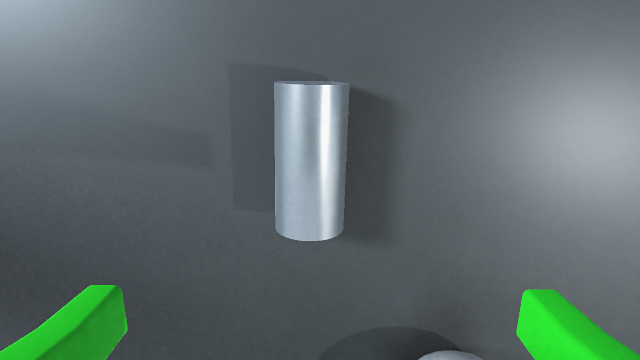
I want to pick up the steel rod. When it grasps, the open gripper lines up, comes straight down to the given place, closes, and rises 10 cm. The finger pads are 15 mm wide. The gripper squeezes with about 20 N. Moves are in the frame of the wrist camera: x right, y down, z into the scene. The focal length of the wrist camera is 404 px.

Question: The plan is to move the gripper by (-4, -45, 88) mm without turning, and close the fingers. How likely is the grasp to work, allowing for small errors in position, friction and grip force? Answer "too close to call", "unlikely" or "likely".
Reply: too close to call

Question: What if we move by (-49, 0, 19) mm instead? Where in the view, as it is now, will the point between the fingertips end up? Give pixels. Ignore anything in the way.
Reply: (165, 291)

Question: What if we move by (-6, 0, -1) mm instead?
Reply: (298, 312)

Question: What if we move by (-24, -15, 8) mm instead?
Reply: (236, 250)

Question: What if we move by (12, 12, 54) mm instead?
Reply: (352, 298)

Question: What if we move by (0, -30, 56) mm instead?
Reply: (321, 193)

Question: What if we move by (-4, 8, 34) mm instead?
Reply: (309, 304)
